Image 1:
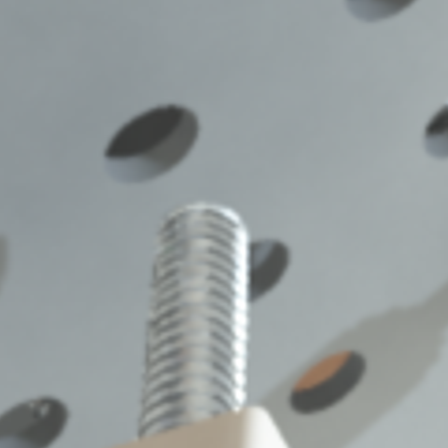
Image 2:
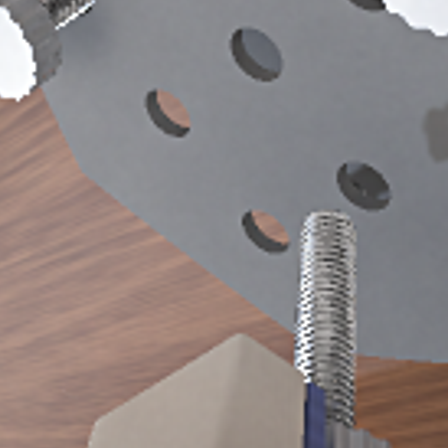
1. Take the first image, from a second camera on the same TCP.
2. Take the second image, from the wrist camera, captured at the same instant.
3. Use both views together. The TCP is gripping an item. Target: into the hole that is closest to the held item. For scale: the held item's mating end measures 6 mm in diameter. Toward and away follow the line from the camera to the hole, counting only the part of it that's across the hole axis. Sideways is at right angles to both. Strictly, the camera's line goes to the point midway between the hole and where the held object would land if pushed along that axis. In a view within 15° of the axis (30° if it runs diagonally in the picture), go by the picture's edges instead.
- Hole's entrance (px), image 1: (151, 144)
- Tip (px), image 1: (202, 235)
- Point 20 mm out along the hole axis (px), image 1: (284, 388)
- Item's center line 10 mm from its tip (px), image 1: (194, 357)
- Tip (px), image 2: (327, 227)
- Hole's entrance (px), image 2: (363, 186)
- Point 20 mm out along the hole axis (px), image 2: (270, 296)
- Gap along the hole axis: 8 mm
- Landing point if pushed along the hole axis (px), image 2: (362, 186)
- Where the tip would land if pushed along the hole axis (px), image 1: (152, 145)
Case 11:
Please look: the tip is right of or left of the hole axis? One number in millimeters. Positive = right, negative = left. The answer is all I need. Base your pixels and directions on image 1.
0
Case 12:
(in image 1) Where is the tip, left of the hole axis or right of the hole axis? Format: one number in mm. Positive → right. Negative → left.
0
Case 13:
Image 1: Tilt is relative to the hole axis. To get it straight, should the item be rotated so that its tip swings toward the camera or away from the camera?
Toward the camera
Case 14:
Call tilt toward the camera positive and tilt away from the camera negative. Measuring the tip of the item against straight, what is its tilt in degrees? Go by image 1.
-18°
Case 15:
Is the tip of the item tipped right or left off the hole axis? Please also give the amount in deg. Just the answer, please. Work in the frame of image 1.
22° right
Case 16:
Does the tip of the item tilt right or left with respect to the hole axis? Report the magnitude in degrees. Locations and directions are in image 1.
22° right
